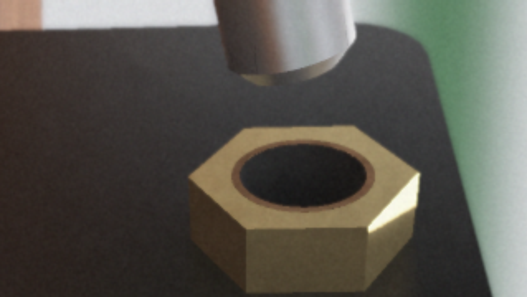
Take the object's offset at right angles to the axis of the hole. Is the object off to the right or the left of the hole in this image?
The left
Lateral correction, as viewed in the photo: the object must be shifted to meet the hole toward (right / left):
Right
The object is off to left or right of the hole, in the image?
Left
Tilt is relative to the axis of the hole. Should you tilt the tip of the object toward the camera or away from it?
away
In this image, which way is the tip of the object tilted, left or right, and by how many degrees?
Right, 12 degrees
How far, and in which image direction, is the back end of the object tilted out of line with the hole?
12° to the left
